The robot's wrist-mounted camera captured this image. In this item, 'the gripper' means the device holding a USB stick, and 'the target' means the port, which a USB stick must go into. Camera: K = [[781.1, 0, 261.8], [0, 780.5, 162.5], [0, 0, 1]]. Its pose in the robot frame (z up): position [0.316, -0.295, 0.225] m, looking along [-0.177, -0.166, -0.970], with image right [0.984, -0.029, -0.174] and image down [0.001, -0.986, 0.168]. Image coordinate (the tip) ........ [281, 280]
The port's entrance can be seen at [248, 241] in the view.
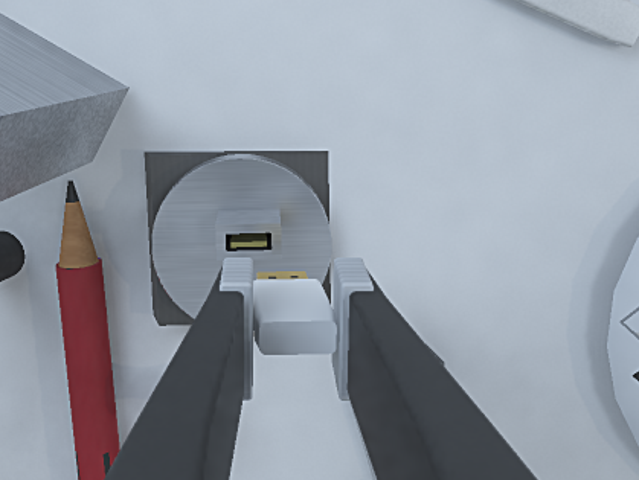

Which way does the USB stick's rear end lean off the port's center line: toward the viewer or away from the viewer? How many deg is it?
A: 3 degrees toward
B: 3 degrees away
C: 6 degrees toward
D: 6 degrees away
A
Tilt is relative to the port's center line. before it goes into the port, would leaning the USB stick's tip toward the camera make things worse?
no
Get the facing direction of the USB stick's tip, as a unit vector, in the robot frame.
[-0.23, -0.04, -0.97]
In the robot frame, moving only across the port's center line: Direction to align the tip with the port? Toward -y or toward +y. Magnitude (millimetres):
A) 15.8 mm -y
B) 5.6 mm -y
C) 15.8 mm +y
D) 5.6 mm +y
D
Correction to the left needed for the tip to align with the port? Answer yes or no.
yes
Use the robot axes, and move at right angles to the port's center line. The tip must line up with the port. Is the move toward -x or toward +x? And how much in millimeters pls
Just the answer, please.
8.0 mm -x
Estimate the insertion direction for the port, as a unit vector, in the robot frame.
[-0.18, 0.00, -0.98]
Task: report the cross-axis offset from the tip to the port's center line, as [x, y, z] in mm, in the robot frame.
[-8.0, 5.6, 1.4]
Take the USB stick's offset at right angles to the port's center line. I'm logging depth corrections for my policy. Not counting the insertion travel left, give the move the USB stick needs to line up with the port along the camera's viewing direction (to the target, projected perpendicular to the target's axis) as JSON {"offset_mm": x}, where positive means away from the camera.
{"offset_mm": -5.5}
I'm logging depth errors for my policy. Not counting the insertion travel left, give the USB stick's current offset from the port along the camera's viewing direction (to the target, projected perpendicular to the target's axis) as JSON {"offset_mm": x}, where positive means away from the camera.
{"offset_mm": 5.5}
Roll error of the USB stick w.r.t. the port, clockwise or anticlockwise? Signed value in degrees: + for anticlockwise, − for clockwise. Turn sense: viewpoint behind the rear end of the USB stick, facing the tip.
-2
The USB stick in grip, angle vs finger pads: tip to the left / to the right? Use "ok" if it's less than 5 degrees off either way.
ok
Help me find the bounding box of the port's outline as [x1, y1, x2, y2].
[225, 232, 271, 251]
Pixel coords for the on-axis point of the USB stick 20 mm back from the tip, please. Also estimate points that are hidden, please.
[288, 304]
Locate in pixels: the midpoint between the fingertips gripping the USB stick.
[292, 311]
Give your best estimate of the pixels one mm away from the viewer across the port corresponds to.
3.6
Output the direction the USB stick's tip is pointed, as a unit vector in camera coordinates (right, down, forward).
[-0.05, -0.12, 0.99]
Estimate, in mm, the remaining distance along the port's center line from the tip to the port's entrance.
16.1 mm
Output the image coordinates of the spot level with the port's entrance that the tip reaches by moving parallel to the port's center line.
[279, 261]
